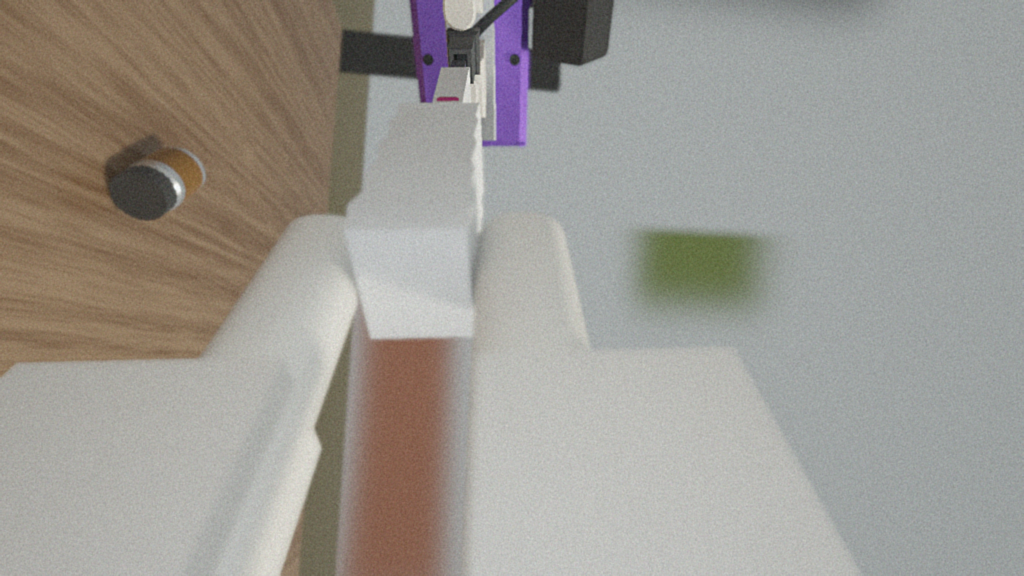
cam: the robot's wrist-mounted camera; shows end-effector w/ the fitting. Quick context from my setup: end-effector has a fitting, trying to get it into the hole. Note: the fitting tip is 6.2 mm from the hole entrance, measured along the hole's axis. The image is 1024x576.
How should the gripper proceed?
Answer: It's lined up and straight, so guide it straight in.
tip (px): (459, 71)
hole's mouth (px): (460, 66)
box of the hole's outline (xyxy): [453, 54, 468, 78]
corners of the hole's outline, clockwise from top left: (453, 54), (467, 54), (468, 78), (454, 78)
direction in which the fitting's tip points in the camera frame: [-0.03, -0.61, 0.79]
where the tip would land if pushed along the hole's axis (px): (460, 66)
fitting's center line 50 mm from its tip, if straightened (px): (445, 135)
